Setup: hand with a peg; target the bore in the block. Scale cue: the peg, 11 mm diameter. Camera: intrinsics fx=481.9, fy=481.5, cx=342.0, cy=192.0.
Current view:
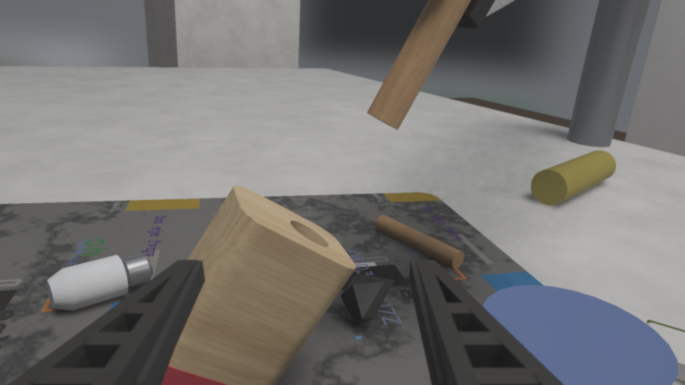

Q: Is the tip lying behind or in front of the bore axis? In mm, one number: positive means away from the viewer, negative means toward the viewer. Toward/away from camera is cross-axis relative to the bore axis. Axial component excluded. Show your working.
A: Tip at [382, 121], bore at [309, 233]
Gap along the axis ≈ 42.0 mm
Pushed straight in, it lands at [308, 232]
Its miss has a component of 0.4 px away from the viewer
Scale that way ≈ 0.7 px/mm
Offset = 0.4 / 0.7 = 0.6 mm
Final answer: 0.6
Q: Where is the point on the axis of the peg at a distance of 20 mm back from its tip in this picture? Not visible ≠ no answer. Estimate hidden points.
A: [414, 62]
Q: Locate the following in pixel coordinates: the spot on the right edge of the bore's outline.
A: [328, 246]
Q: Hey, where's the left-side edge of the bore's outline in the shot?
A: [290, 221]
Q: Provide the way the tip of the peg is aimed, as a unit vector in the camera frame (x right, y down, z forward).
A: [-0.48, 0.87, 0.14]
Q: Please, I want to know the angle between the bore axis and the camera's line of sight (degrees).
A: 77
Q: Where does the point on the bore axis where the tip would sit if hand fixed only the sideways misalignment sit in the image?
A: [383, 122]
